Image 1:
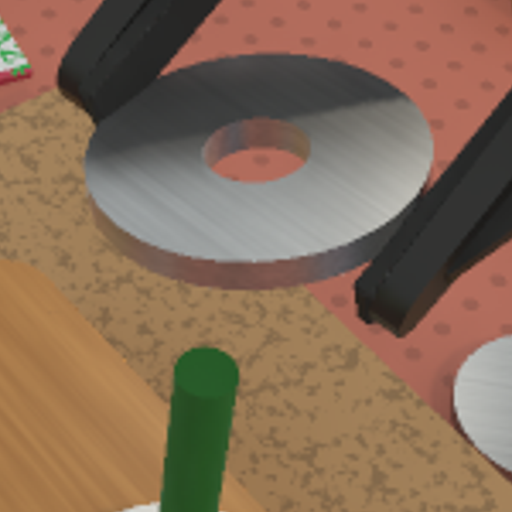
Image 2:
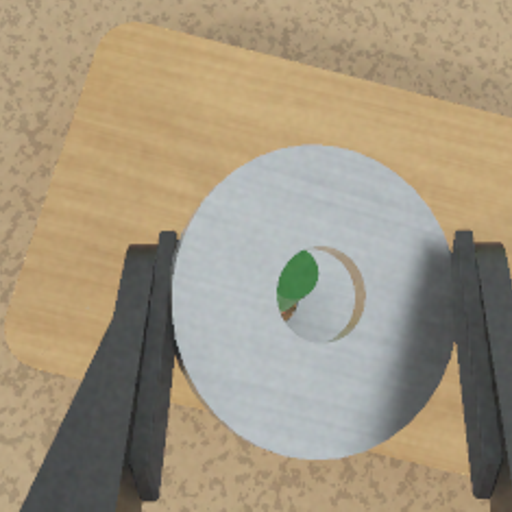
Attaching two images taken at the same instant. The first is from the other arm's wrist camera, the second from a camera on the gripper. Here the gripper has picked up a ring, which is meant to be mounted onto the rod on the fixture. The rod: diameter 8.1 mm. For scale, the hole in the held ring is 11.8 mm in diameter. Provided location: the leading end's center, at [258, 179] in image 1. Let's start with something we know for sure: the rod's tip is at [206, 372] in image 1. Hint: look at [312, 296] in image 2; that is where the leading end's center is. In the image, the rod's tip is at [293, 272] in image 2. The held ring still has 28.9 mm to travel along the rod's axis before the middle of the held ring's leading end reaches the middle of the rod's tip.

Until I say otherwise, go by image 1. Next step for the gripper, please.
Swing the ring's back end 9° right and 6° closer to the camera, pivoting on its leading end. Shift the ring 0.3 cm left and 0.5 cm closer to the camera. Then guide it straight on.
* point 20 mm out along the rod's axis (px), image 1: [221, 261]
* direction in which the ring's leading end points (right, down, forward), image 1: [0.09, 0.71, 0.69]
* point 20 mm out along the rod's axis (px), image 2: [305, 259]
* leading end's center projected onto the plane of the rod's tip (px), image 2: [293, 308]
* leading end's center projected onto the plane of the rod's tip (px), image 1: [233, 346]
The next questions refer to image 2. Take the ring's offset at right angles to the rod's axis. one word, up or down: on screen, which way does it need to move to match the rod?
up
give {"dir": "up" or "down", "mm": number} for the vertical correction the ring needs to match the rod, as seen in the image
{"dir": "up", "mm": 5}
